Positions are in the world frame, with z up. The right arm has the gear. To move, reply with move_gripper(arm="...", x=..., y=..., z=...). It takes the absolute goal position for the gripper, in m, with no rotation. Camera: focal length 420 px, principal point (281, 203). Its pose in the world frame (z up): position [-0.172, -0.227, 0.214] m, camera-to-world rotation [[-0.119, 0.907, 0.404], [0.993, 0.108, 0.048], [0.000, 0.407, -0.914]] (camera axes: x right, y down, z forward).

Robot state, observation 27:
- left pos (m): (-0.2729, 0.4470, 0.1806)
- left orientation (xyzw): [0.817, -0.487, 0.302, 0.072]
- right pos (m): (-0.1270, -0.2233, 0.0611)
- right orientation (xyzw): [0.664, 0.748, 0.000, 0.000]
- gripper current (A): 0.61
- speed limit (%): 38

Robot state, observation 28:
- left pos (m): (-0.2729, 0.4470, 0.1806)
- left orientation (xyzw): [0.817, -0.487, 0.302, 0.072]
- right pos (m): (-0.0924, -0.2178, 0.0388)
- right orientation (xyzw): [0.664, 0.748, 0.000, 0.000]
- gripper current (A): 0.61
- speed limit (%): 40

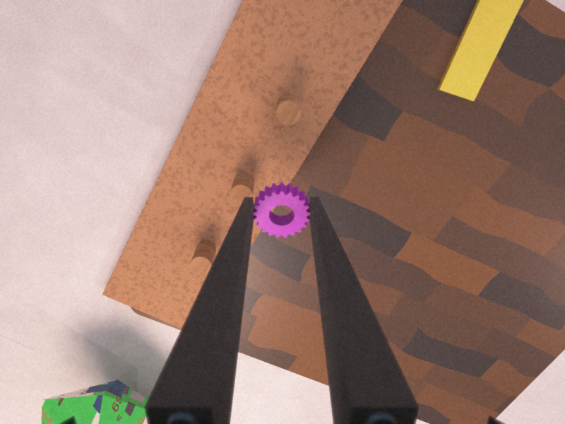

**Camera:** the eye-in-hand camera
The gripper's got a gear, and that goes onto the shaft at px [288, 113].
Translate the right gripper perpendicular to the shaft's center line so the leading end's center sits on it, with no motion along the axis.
move_gripper(arm="right", x=-0.1336, y=-0.2196, z=0.0388)
